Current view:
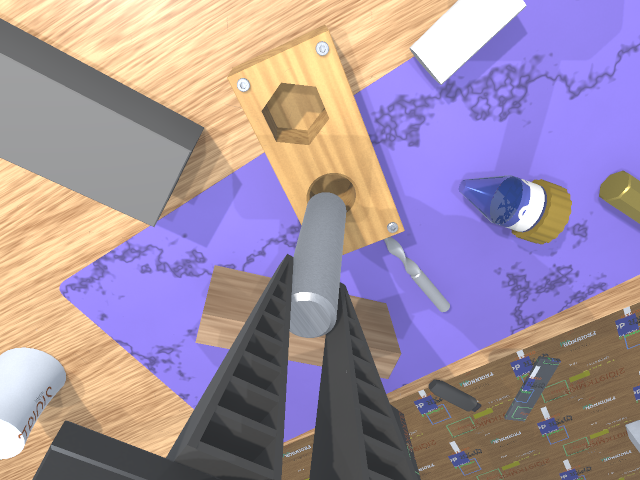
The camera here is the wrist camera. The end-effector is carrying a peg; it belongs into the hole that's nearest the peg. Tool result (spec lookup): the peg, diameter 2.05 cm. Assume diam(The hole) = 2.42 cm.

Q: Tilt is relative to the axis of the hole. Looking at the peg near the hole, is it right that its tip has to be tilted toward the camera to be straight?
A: Yes
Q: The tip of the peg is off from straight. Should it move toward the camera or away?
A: toward
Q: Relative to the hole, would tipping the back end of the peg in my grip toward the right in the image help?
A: Yes
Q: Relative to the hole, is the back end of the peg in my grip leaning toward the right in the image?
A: No
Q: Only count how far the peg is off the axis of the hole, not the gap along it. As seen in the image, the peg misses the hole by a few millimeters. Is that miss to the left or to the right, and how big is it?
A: To the left, 4 mm
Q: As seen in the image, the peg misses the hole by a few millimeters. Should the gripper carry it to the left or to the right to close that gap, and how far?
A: To the right, 4 mm
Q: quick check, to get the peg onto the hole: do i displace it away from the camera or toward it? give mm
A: toward the camera, 4 mm
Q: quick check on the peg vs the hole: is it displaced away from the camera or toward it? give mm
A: away from the camera, 4 mm
